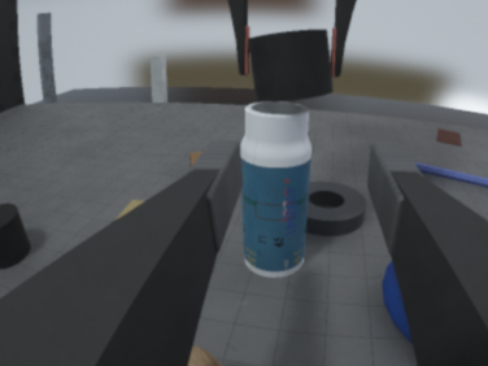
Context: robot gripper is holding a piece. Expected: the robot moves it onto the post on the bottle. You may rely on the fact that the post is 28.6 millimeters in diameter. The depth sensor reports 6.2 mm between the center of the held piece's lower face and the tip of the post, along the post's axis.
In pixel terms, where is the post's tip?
(277, 107)
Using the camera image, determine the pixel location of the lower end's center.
(294, 94)
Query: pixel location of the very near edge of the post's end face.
(276, 115)
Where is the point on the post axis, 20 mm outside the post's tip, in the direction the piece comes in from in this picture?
(278, 63)
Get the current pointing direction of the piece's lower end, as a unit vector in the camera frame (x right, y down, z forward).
[0.11, 0.93, 0.36]
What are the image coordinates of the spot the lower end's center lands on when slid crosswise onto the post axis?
(277, 94)
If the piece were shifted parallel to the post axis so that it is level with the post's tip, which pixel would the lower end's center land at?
(293, 108)
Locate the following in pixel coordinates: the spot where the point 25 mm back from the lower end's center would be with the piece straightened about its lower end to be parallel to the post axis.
(297, 38)
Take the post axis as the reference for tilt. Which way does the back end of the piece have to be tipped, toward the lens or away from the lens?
Toward the lens
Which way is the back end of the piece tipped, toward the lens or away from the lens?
Away from the lens
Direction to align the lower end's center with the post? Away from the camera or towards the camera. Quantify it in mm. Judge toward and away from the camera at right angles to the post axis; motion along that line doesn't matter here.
Can't tell exactly from this view: somewhere between 4.0 mm towards and 7.0 mm away. A closer look or another angle would help.
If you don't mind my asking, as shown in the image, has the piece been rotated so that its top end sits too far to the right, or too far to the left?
Its top end sits 9° too far to the left.
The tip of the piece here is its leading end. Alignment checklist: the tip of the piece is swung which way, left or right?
right
